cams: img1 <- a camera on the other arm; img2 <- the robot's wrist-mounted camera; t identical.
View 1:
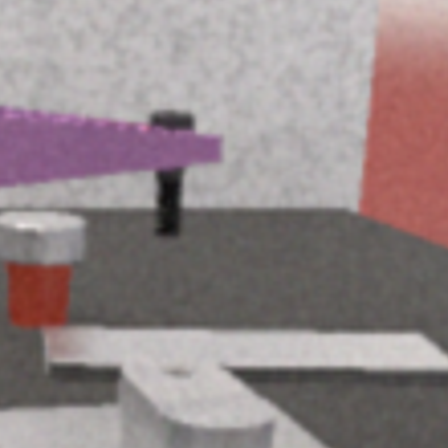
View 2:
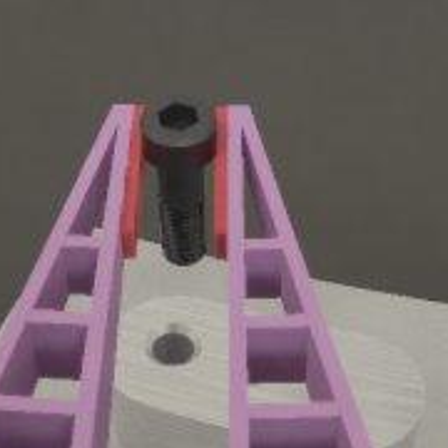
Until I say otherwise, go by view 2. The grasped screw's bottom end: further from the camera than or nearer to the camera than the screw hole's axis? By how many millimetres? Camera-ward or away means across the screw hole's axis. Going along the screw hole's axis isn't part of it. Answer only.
7.1 mm nearer
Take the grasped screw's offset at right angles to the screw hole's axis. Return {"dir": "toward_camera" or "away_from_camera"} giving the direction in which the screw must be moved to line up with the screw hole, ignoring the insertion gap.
{"dir": "away_from_camera"}
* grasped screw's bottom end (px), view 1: [167, 235]
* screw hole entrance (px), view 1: [178, 370]
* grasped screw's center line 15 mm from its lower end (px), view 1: [170, 161]
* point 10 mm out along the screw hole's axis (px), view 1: [181, 325]
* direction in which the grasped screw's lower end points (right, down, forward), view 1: [-0.05, 0.93, 0.36]
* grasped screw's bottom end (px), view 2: [184, 251]
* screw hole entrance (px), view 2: [173, 344]
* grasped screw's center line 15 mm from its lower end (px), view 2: [180, 173]
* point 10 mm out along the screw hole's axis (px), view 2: [170, 305]
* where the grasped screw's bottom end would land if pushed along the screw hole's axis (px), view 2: [190, 378]
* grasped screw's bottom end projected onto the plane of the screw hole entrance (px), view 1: [160, 377]
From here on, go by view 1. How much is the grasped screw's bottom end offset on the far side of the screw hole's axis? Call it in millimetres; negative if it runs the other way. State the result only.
-6.4
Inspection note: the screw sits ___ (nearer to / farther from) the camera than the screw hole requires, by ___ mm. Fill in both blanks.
Nearer to, 6.4 mm
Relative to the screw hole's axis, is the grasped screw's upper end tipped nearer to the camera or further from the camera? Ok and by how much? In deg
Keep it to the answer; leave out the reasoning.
0 deg
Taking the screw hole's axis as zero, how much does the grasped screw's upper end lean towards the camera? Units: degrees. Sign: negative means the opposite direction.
0
